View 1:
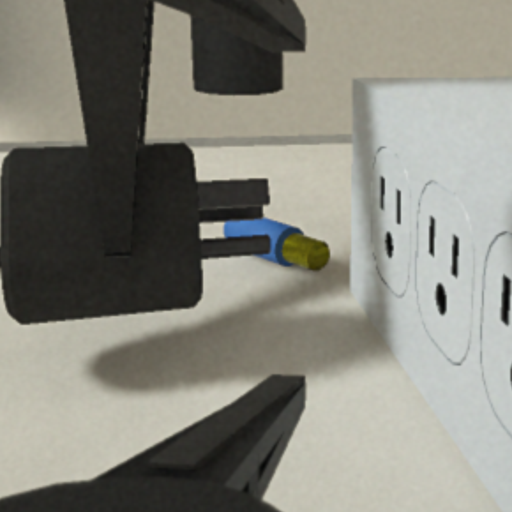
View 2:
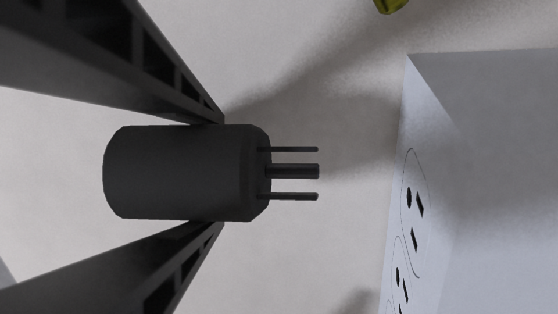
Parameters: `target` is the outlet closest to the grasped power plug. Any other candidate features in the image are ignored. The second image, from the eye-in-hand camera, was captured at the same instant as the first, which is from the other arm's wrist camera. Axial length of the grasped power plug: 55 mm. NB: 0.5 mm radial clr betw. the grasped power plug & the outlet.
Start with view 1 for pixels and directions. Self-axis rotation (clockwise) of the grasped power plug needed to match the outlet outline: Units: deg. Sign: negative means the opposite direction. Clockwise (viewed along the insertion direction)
31.0
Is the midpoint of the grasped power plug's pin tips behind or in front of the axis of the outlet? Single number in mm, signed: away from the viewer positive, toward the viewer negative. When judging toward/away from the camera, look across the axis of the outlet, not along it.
11.8
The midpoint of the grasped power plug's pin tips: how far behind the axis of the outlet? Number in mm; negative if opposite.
11.8
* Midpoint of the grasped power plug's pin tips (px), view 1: (267, 219)
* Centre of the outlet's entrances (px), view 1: (389, 221)
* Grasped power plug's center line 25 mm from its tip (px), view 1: (156, 227)
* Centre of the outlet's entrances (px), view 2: (412, 210)
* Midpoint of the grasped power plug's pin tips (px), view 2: (318, 172)
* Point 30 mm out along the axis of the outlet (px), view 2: (307, 208)
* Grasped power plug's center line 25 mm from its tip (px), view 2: (233, 171)
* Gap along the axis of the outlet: 26.6 mm
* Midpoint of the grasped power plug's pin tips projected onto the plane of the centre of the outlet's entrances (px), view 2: (417, 172)
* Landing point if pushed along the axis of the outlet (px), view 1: (375, 212)
